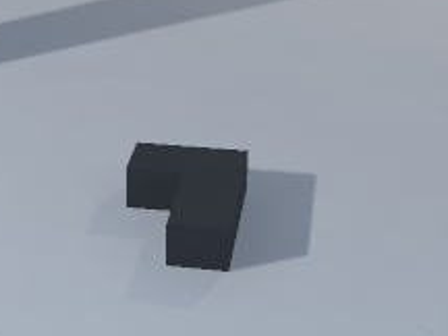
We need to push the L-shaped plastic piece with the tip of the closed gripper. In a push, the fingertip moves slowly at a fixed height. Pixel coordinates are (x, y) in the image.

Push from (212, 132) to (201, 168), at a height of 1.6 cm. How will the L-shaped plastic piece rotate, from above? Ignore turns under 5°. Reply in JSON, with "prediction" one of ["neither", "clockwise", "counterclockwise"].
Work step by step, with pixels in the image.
In the image, it goes mostly down.
The center of mass is at (195, 197). Projected to the push's height, it's at (195, 190).
The push's line passes through the center of mass.
Pushing down, through the center of mass, slides it with almost no turn.
Answer: {"prediction": "neither"}
